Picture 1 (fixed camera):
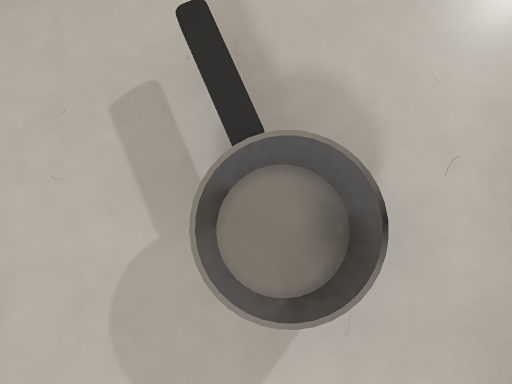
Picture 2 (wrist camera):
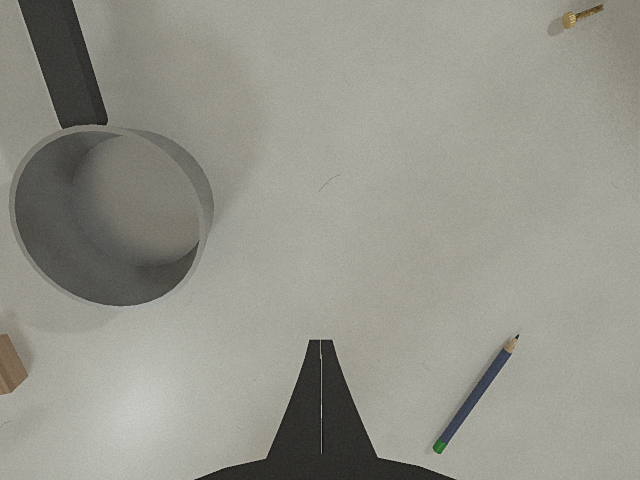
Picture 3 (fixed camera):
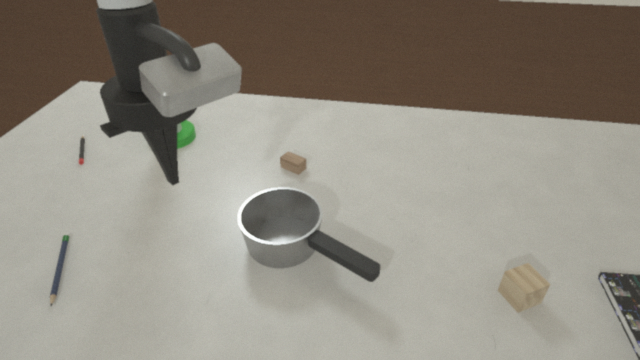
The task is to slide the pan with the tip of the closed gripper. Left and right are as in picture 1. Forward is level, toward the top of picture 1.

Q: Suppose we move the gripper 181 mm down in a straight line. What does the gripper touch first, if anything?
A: The table
